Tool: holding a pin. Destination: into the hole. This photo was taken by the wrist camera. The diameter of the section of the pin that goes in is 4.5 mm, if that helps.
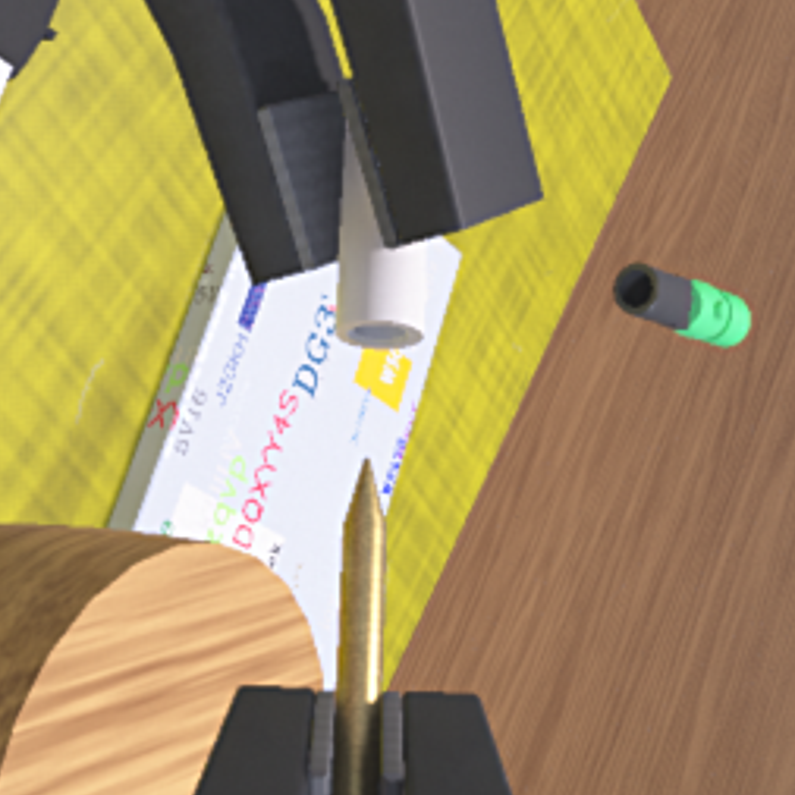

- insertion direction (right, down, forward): [0.04, -0.86, 0.51]
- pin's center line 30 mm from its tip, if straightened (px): (353, 786)
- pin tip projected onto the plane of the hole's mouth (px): (371, 355)
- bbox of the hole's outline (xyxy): [352, 326, 405, 344]
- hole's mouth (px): (379, 335)
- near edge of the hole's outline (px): (379, 326)
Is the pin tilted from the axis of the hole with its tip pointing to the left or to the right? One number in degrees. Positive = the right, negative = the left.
0
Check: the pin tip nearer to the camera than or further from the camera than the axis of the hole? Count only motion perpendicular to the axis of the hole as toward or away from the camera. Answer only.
further
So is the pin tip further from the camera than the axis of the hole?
yes
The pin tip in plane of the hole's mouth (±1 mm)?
no
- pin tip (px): (367, 458)
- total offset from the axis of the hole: 7 mm
